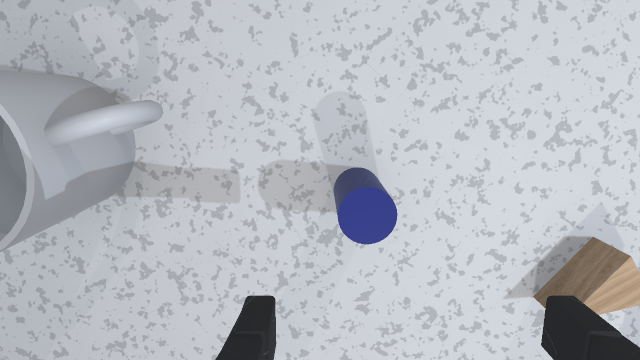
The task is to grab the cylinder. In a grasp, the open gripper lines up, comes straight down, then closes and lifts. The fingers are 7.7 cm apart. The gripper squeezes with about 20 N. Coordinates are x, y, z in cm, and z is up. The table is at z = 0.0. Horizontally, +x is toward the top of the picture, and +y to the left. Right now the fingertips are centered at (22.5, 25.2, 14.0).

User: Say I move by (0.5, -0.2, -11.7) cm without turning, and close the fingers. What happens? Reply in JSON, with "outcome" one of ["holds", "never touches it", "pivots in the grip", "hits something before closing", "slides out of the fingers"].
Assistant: {"outcome": "holds"}

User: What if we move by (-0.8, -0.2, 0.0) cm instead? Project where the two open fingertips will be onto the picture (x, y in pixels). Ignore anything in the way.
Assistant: (284, 347) and (547, 347)
